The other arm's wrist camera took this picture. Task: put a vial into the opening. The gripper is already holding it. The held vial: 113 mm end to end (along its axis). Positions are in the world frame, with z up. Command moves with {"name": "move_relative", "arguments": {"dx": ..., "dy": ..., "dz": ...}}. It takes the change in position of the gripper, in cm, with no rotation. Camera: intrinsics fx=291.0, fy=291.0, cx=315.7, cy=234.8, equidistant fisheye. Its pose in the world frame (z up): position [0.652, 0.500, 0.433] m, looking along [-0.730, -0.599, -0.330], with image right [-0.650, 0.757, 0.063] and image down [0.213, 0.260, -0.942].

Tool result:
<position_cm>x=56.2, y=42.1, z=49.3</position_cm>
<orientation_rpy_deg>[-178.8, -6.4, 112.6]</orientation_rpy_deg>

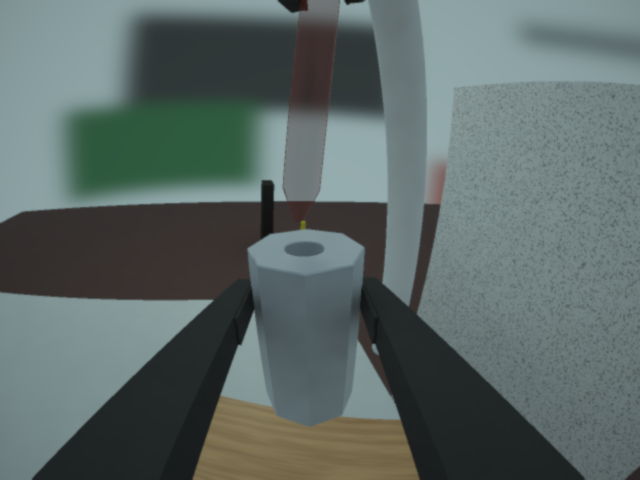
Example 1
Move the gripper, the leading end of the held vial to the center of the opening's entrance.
{"name": "move_relative", "arguments": {"dx": 0.2, "dy": 0.6, "dz": -1.1}}
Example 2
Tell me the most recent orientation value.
[-178.8, -6.4, 112.6]
